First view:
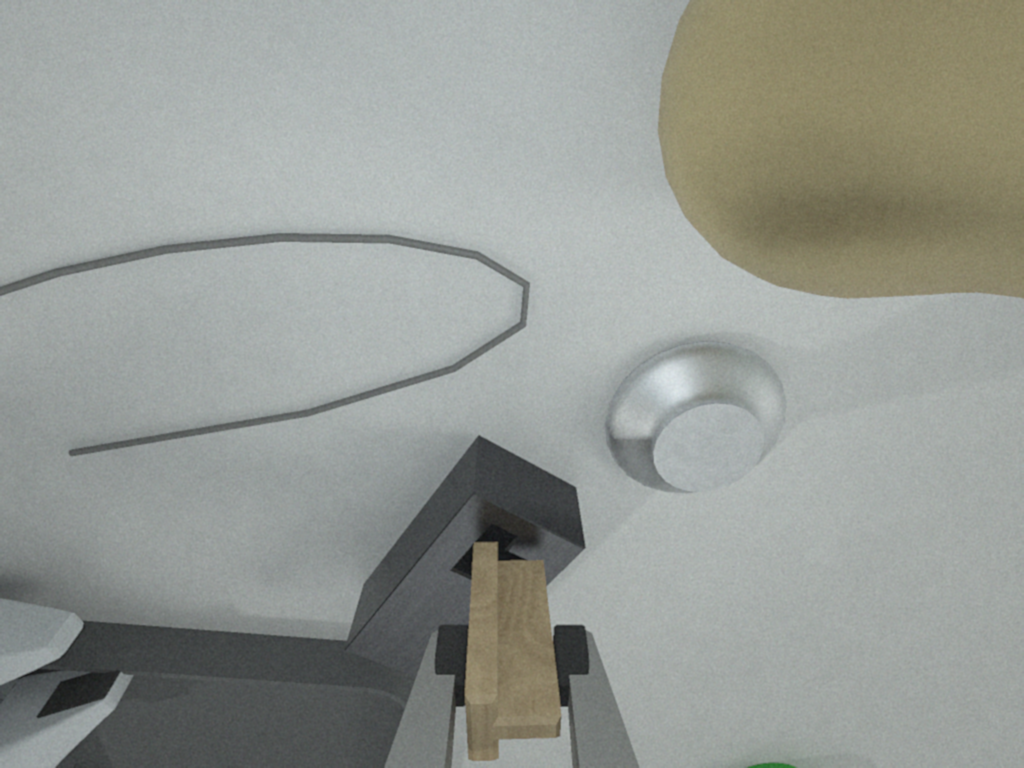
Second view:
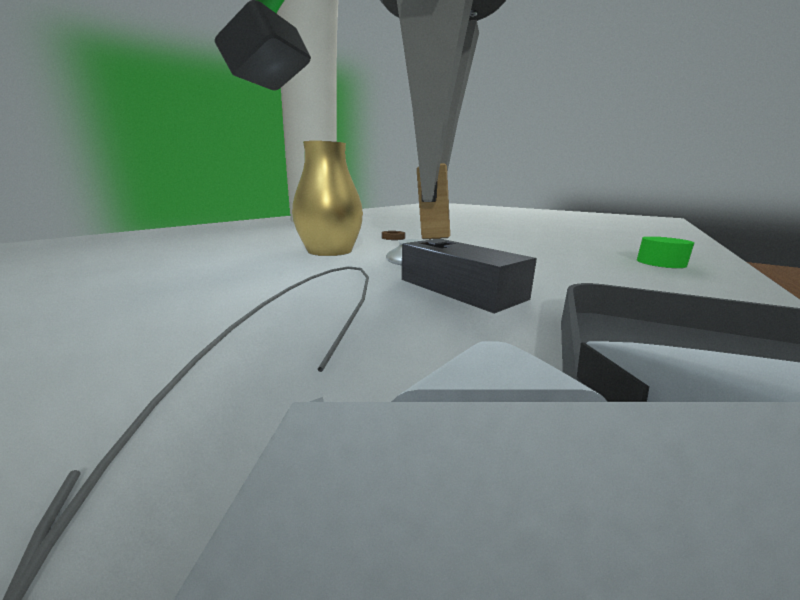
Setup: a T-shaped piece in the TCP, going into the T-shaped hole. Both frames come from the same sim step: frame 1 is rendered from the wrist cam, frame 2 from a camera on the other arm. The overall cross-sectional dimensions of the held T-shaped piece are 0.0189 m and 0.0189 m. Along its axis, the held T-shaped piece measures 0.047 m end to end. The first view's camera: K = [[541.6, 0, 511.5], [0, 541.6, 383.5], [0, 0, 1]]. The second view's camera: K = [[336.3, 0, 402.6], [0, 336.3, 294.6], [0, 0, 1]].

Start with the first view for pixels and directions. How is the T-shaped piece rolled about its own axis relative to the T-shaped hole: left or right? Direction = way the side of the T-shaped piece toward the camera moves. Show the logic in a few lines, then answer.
Across its leading end, its midline runs from x=479, y=567 to x=538, y=566
Matched to the T-shaped hole, that would run from x=483, y=554 to x=533, y=579
So it's rolled about 34° left
Answer: left
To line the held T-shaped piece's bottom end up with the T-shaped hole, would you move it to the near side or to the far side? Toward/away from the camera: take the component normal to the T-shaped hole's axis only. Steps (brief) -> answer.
The first view: leading end at x=508, y=566, T-shaped hole at x=503, y=562
The second view: leading end at x=437, y=237, T-shaped hole at x=441, y=244
Let g be the gap along the axis, d the offset away from the first view's camera, and s the offset to the right in the first view
s ≈ 1.7 mm
In the first view it looks 1.0 mm out along the axis: 0.74 g + 0.67 d = 1.0
In the second view it looks -2.7 mm across the axis (right is positive): 0.98 d + 0.18 s = -2.7
Solving: g = 4.1 mm, d = -3.1 mm
Answer: far side
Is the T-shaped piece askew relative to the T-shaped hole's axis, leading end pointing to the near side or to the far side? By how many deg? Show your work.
If it were straight, the T-shaped piece would be seen about 48° from end-on
It's seen about 41° from end-on
Its rear end leans 48 - 41 = 7° to the near side, so its leading end points to the far side
Answer: 7 degrees to the far side
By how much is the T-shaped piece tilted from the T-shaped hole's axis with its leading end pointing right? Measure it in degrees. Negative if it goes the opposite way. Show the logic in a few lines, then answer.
Leading end at x=508, y=566
30 mm back along its center line: x=511, y=658
If it were straight, that would be at x=508, y=669
The difference has a component of 3.2 px right
At about 4.37 px/mm, that's 3.2 / 4.37 = 0.7 mm
Its rear end leans asin(0.7 / 30) = 1° that way, so its leading end points left
Answer: -1
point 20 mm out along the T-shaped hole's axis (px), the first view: x=502, y=624
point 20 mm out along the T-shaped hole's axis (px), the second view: x=443, y=214
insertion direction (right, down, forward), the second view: [-0.02, 0.94, 0.33]
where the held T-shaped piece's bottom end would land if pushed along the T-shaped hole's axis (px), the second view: x=437, y=243
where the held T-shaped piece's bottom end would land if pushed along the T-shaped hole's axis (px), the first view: x=509, y=555
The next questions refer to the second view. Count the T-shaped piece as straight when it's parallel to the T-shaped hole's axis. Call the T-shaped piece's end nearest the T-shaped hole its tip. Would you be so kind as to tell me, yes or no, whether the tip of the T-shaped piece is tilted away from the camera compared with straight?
No
